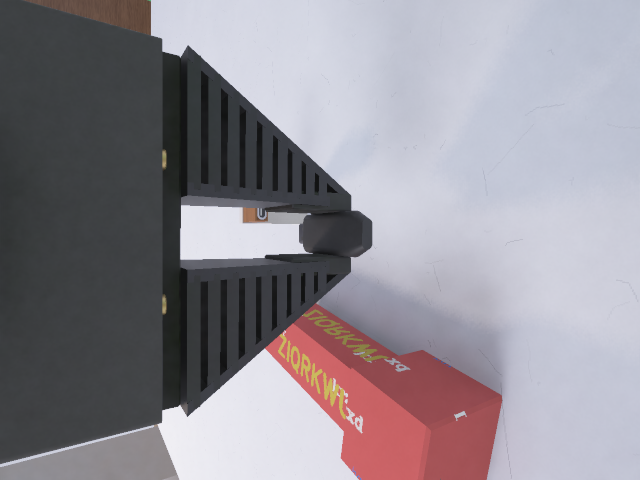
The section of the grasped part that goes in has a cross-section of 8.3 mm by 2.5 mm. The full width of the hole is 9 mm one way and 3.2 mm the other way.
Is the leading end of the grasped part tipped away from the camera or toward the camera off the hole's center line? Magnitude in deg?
2° away
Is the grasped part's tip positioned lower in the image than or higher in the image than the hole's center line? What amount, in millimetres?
12.2 mm lower
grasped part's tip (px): (301, 233)
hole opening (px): (262, 208)
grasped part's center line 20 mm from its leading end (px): (327, 233)
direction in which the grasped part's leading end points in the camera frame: [-0.51, -0.02, 0.86]
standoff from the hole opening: 37.6 mm
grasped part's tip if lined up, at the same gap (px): (300, 203)
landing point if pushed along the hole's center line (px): (262, 233)
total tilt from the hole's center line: 2°
